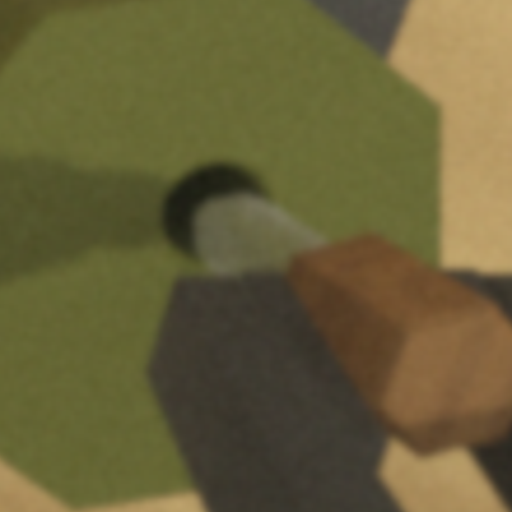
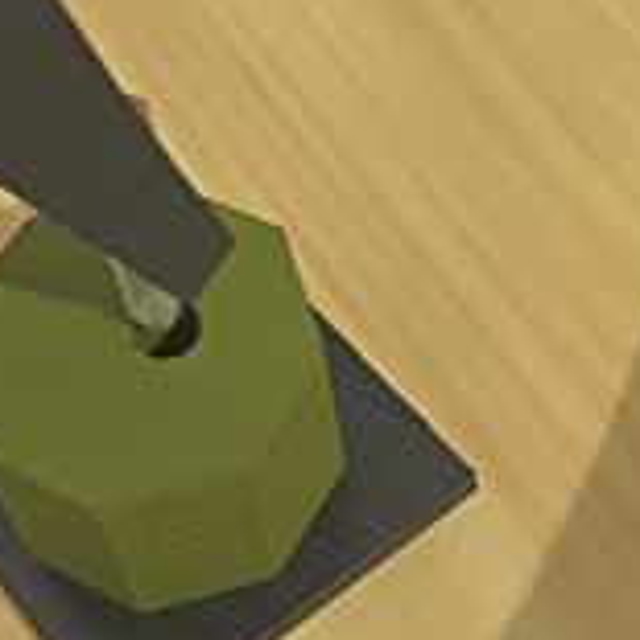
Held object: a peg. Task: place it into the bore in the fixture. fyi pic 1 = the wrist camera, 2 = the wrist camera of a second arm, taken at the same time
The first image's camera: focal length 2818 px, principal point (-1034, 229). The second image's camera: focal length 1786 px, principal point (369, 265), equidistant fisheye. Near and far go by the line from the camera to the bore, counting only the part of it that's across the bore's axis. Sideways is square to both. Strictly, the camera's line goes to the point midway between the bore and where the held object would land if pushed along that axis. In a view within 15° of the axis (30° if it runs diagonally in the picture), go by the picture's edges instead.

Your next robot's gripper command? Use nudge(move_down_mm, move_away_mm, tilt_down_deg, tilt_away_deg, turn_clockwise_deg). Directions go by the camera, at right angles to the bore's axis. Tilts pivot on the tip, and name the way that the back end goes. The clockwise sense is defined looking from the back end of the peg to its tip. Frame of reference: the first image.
nudge(-0.3, 0.3, 0, 0, 0)
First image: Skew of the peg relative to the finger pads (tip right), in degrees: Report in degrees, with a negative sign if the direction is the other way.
-1
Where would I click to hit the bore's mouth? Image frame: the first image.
(214, 213)
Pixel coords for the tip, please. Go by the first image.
(215, 220)
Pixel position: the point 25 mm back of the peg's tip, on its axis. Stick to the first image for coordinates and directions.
(415, 355)
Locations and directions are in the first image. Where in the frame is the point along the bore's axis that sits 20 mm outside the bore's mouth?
(368, 316)
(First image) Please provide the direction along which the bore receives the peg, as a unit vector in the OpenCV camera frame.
[-0.02, -0.31, 0.95]
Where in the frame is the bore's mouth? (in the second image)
(165, 327)
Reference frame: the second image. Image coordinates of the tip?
(159, 318)
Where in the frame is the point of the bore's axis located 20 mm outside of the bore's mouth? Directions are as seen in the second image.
(126, 204)
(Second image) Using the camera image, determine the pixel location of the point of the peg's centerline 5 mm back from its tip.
(150, 290)
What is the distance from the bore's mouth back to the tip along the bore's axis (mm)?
1 mm
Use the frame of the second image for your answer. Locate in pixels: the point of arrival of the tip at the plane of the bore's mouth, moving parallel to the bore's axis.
(162, 325)
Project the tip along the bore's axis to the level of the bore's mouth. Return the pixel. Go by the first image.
(207, 214)
